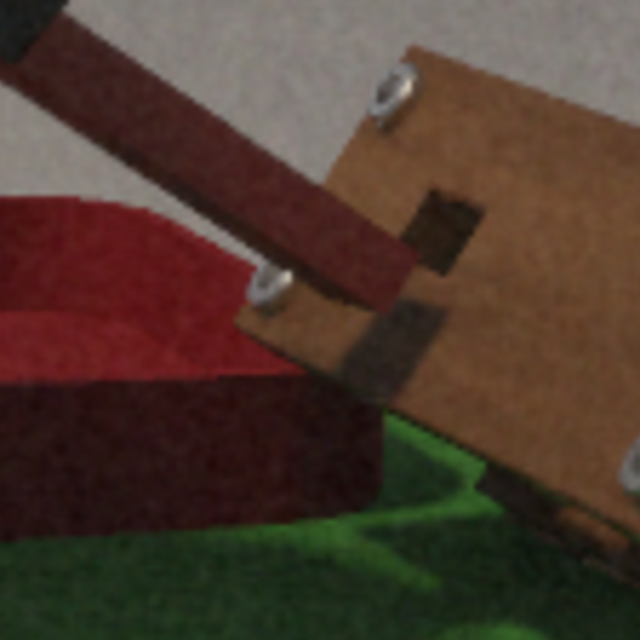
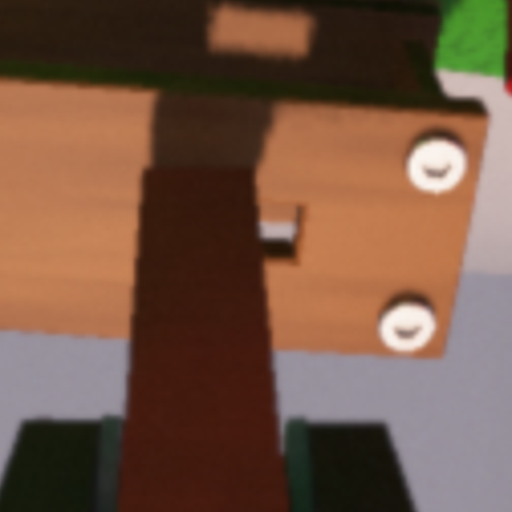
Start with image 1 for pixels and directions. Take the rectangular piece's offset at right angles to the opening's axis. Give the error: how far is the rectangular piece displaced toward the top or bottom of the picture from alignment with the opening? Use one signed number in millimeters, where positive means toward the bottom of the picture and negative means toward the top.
+7 mm
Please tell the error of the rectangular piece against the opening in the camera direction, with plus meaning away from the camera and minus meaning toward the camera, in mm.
-6 mm
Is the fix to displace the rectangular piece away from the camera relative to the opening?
Yes
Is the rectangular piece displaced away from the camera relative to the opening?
No
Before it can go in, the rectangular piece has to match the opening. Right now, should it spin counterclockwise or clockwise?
clockwise
